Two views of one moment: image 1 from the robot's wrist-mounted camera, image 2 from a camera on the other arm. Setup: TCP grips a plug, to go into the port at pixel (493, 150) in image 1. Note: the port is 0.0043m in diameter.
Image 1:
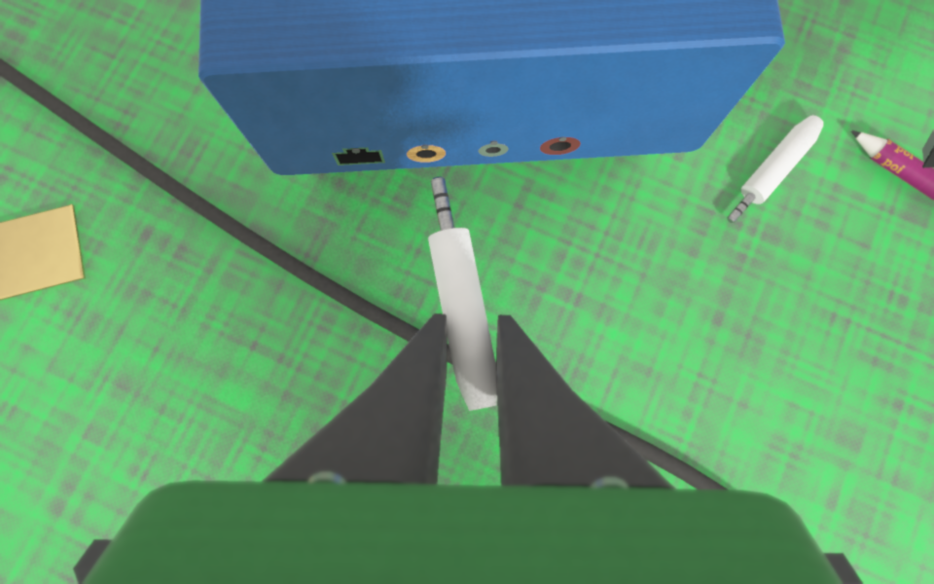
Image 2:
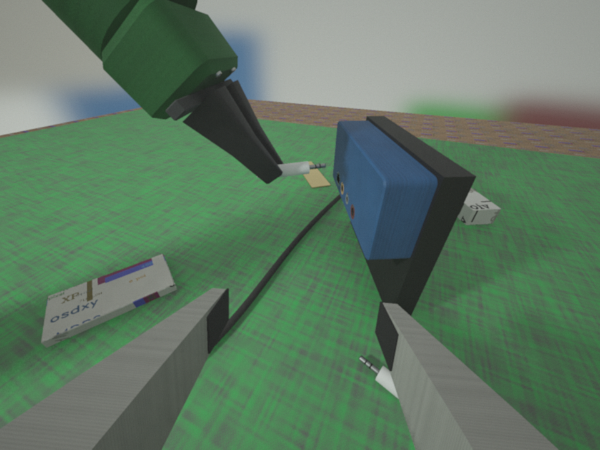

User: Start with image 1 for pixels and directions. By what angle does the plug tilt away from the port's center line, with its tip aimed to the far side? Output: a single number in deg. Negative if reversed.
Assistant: -3
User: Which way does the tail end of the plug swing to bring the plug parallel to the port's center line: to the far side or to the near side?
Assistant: Near side
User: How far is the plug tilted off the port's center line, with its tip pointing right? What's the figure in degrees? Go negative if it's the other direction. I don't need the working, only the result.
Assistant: -8
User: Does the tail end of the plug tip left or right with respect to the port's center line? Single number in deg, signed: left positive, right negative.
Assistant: -8
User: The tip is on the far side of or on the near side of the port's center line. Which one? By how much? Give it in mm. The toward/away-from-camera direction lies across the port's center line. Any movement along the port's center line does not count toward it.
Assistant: Near side, 22.9 mm
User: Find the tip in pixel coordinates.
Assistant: [437, 178]
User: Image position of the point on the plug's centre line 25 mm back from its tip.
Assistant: [457, 279]
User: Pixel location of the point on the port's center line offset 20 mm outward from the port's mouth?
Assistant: [498, 218]
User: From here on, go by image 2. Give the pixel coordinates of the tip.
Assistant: [325, 165]
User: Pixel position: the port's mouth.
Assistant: [347, 199]
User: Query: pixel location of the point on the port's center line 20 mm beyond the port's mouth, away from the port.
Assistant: [322, 199]
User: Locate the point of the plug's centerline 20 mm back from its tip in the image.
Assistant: [300, 168]
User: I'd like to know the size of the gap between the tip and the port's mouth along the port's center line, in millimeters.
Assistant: 16.8 mm
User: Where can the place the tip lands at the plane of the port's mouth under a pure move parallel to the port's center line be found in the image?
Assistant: [346, 164]
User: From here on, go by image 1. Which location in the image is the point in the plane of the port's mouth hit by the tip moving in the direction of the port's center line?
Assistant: [433, 113]
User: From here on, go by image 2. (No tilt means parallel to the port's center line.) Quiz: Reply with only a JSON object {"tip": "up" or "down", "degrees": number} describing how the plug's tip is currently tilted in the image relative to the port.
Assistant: {"tip": "up", "degrees": 6}
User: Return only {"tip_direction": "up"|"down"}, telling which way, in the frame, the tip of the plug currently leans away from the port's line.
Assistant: {"tip_direction": "up"}
